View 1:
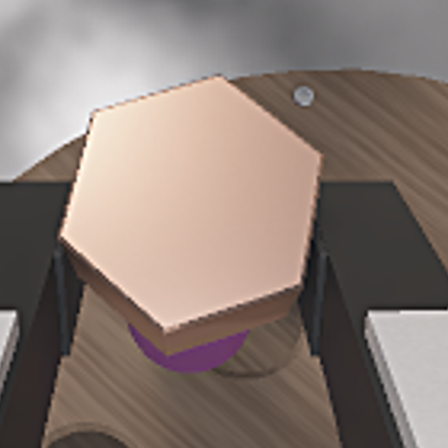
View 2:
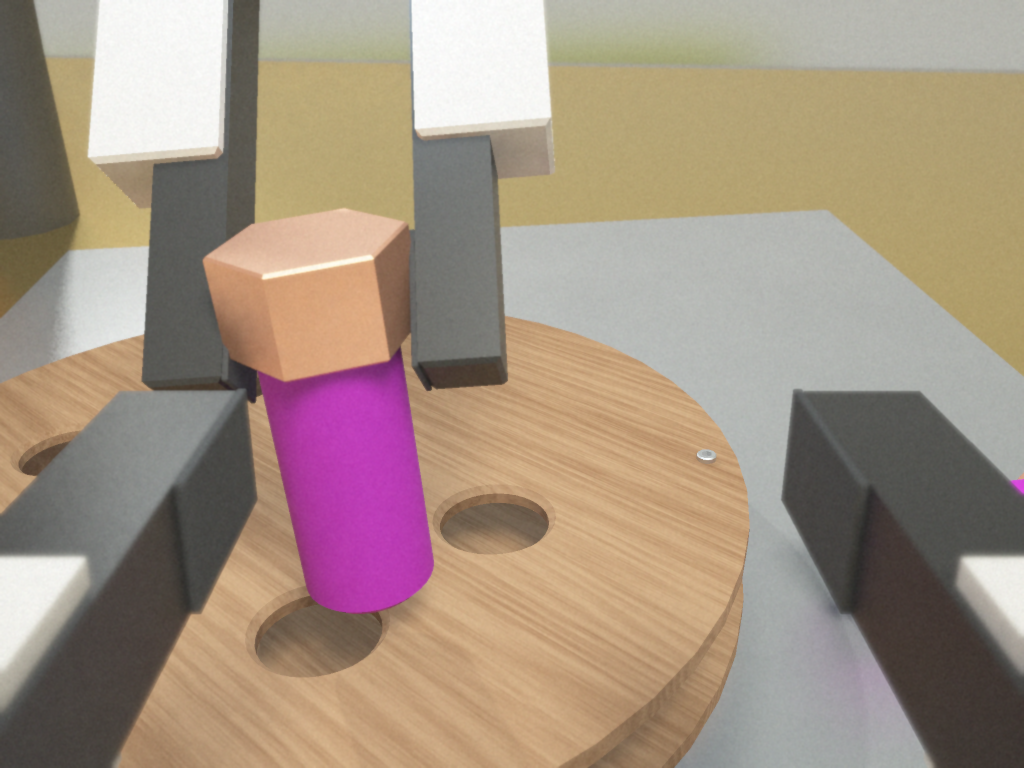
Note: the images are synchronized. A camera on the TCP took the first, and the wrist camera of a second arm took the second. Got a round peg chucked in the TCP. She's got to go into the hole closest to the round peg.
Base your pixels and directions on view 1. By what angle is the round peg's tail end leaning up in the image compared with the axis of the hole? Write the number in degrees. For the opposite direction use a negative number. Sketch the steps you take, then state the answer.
Lower end at (189, 312)
50 mm back along its center line: (191, 243)
If it were straight, that would be at (172, 244)
The difference has a component of 0.1 px up in the image
At about 6.59 px/mm, that's 0.1 / 6.59 = 0.0 mm
Its tail end leans asin(0.0 / 50) = 0° that way
So: 0
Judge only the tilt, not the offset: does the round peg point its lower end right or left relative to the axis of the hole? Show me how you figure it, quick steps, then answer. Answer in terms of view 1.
Lower end at (189, 312)
50 mm back along its center line: (191, 243)
If it were straight, that would be at (172, 244)
The difference has a component of 19.2 px right
At about 6.86 px/mm, that's 19.2 / 6.86 = 2.8 mm
Its tail end leans asin(2.8 / 50) = 3° that way, so its lower end points left
So: Left
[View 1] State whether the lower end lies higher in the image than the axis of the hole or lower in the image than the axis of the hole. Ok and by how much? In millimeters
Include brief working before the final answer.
Lower end at (189, 312), hole at (245, 313)
Gap along the axis ≈ 10.5 mm
Pushed straight in, it lands at (191, 322)
Its miss has a component of 8.0 px down in the image
Scale that way ≈ 4.51 px/mm
Offset = 8.0 / 4.51 = 1.8 mm
So: 1.8 mm lower
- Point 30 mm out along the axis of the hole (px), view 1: (248, 280)
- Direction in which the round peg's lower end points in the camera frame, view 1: [0.00, 0.36, 0.93]
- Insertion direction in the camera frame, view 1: [0.06, 0.36, 0.93]
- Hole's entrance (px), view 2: (318, 626)
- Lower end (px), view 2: (371, 578)
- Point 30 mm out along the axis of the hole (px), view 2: (299, 502)
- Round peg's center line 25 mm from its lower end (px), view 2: (351, 471)
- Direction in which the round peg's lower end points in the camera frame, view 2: [0.09, 0.89, 0.45]
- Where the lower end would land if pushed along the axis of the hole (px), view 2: (376, 620)
